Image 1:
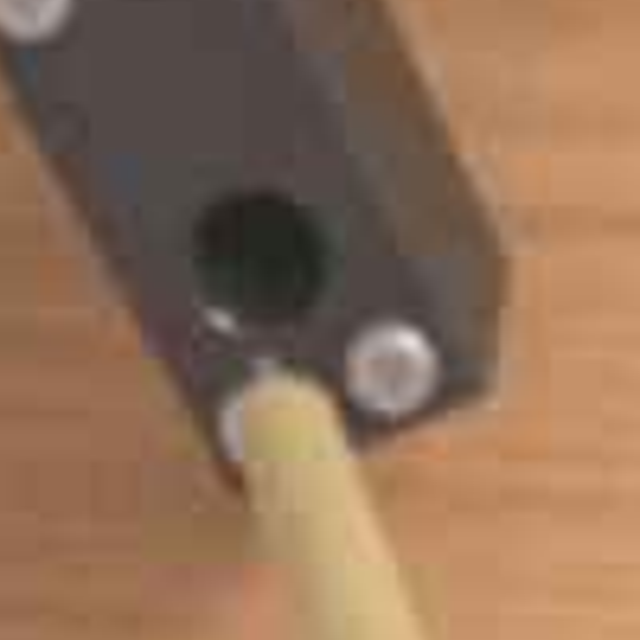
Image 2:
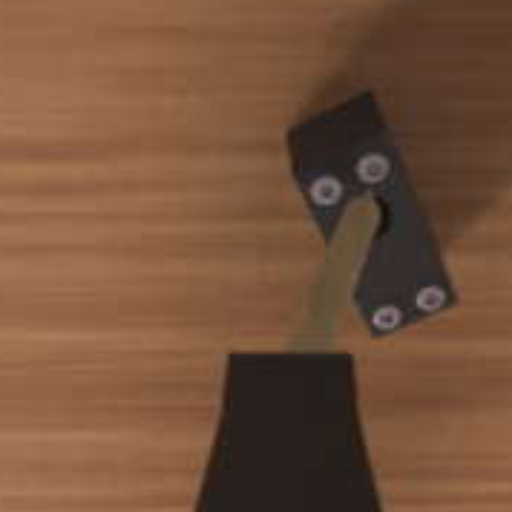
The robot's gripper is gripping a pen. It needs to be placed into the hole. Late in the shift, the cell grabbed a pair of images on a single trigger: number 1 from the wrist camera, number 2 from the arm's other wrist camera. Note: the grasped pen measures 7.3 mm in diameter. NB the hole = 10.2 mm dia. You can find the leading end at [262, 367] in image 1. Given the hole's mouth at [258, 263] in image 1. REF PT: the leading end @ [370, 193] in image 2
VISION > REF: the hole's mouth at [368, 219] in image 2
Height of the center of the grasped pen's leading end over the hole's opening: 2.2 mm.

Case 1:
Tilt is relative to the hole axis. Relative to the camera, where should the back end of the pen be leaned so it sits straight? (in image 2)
Away from the camera
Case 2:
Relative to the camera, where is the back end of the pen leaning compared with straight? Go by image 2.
Toward the camera
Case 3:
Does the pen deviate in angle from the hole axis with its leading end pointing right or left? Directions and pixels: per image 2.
right
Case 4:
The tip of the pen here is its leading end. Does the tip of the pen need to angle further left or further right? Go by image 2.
Further left
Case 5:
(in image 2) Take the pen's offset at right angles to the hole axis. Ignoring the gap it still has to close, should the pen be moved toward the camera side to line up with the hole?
No
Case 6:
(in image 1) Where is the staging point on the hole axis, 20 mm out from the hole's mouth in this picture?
[219, 380]
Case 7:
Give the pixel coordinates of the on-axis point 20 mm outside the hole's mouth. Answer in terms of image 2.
[380, 262]
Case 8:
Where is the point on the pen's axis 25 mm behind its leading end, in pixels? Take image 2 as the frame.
[350, 245]
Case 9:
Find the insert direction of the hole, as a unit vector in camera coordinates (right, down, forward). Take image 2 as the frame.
[-0.05, -0.65, 0.76]
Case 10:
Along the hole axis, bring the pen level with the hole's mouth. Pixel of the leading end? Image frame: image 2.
[369, 188]
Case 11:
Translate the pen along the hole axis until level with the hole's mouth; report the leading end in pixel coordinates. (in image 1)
[266, 354]
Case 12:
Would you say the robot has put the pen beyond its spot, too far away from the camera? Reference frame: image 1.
Yes
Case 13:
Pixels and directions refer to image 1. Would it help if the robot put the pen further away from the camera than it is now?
No
